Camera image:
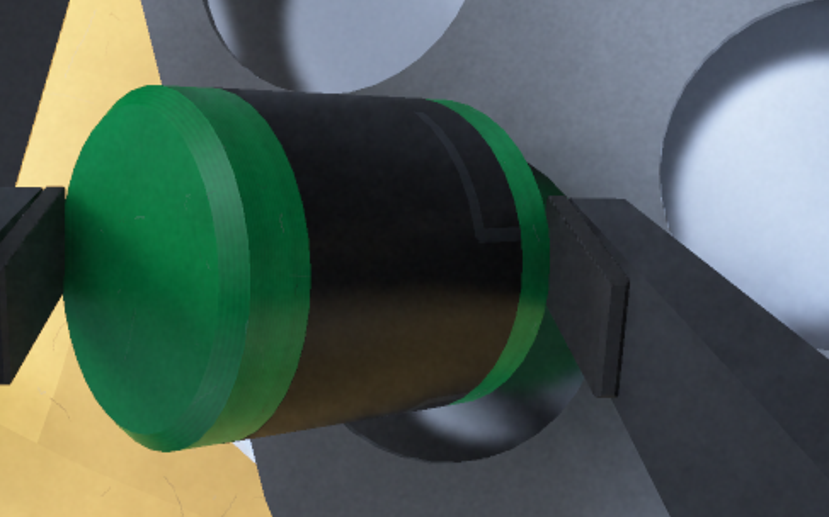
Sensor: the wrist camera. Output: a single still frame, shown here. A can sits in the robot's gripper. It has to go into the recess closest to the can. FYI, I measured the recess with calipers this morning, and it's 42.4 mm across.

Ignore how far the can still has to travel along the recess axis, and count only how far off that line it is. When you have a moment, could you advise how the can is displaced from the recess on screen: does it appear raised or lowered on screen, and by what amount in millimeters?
Raised, 5.3 mm
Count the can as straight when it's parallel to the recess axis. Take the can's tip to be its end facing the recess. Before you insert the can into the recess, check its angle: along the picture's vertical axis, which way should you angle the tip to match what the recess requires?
Down
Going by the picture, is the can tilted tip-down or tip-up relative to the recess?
tip-up
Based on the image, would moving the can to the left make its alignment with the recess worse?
No
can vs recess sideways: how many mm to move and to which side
4.1 mm, left
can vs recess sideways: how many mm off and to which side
4.1 mm, right
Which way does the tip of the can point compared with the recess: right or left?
Right
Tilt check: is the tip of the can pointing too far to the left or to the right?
right
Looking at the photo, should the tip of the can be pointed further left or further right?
It should be pointed further left.
